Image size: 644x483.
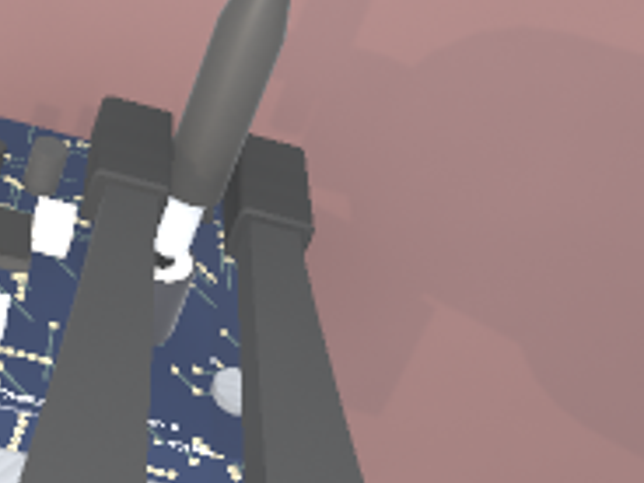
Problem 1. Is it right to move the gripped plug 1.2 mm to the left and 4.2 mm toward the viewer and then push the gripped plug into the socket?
No. That move goes the wrong way. Shift the gripped plug 1.2 mm to the left and 4.2 mm away from the viewer. Then push it straight in.
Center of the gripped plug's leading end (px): (167, 248)
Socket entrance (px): (156, 255)
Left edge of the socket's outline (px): (136, 248)
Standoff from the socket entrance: 4.8 mm
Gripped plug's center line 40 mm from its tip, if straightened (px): (260, 5)
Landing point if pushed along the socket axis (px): (157, 274)
